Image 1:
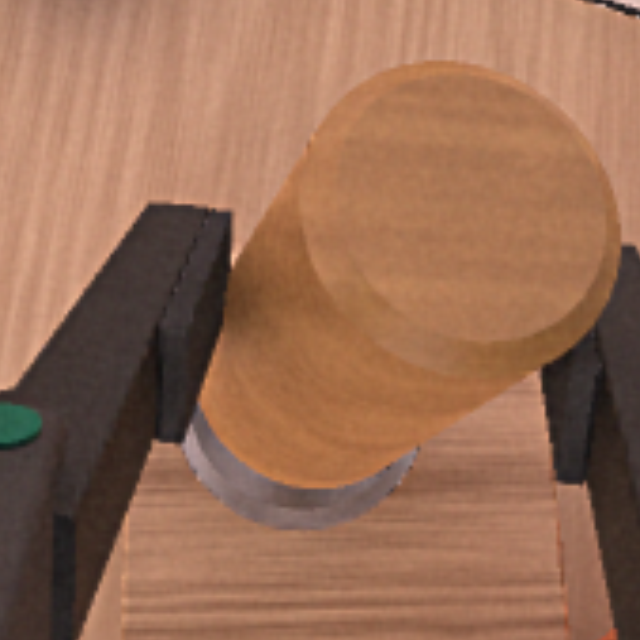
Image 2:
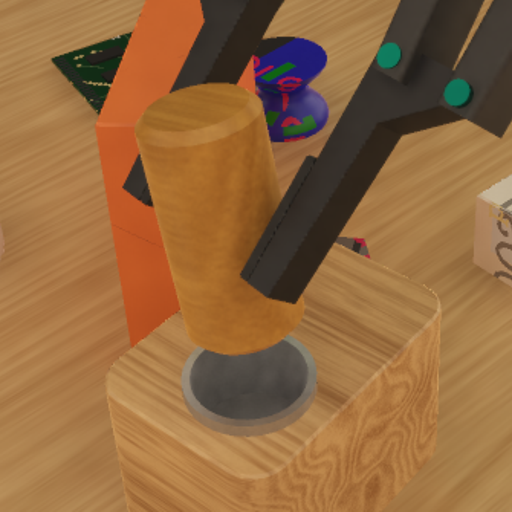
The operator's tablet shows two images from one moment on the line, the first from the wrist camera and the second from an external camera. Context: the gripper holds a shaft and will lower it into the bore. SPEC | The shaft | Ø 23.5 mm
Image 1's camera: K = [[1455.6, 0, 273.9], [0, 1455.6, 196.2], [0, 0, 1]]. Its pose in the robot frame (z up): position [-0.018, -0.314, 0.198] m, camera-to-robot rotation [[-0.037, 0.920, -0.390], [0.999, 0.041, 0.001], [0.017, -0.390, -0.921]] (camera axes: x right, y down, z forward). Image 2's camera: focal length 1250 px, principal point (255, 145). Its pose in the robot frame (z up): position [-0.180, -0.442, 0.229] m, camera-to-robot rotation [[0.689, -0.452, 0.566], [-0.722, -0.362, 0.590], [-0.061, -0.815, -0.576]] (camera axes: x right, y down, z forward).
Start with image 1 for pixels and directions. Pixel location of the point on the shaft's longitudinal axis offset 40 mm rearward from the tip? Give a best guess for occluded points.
(438, 239)
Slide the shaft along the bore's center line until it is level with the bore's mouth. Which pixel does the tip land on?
(302, 405)
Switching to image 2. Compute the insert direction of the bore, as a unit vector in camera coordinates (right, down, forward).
[0.06, 0.82, 0.58]
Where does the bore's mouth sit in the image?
(248, 374)
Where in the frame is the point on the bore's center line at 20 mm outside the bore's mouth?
(242, 300)
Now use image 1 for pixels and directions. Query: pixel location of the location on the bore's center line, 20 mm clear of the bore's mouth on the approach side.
(307, 340)
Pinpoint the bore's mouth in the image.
(300, 396)
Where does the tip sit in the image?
(307, 371)
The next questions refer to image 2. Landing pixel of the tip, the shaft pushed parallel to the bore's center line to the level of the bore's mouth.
(251, 371)
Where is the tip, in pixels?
(247, 324)
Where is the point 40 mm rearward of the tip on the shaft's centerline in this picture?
(204, 143)
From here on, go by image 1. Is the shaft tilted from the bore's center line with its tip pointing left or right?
left
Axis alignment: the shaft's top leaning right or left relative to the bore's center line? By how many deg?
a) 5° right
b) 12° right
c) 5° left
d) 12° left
b
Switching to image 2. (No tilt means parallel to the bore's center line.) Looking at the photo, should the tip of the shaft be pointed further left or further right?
It should be pointed further left.
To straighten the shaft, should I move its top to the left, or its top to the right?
Top to the right
